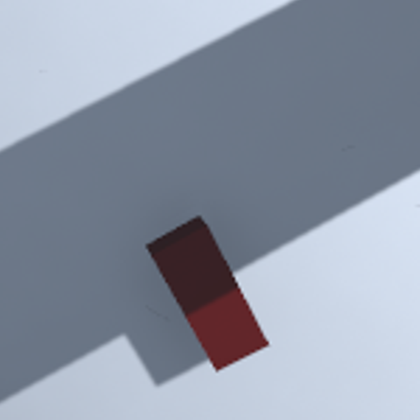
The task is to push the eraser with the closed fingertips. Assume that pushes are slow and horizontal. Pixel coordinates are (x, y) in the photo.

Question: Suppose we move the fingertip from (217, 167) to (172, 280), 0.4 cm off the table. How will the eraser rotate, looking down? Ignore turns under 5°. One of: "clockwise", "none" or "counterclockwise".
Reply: counterclockwise
